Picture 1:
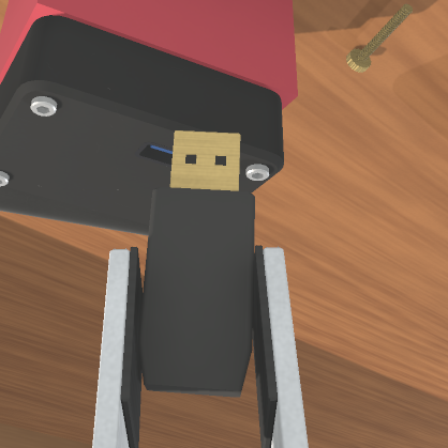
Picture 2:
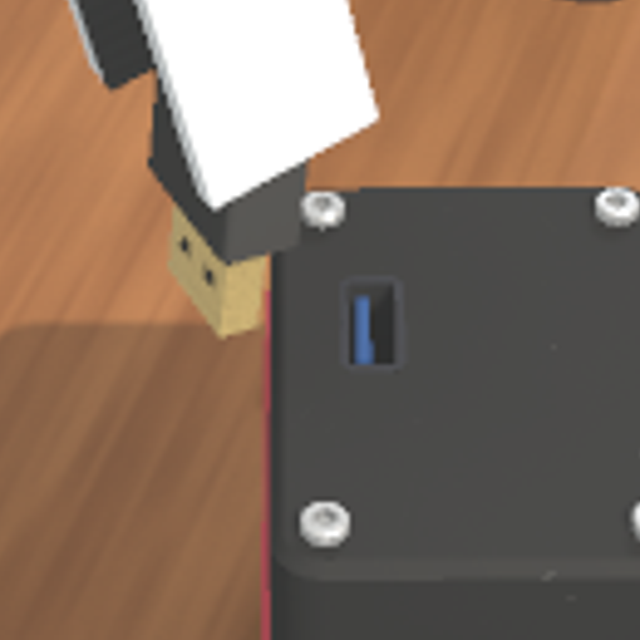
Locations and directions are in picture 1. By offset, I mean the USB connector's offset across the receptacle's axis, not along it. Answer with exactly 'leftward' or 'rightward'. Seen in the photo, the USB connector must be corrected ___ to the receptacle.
leftward
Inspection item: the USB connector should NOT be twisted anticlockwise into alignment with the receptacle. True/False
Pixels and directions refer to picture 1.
True
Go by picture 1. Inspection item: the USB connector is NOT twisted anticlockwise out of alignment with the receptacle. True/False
False
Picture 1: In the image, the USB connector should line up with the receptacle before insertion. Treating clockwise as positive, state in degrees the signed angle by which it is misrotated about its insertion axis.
-29°
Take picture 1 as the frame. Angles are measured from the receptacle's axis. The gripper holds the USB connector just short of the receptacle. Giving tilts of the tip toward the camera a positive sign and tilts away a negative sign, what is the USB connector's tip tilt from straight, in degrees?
+7°
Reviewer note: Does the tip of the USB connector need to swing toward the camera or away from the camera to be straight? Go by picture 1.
The tip needs to swing 7° away from the camera.
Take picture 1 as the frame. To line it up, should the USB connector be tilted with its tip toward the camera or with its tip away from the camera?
Tilt it 7° with its tip away from the camera.
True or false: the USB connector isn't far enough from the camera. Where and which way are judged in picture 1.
True
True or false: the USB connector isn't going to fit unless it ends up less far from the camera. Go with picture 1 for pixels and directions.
False
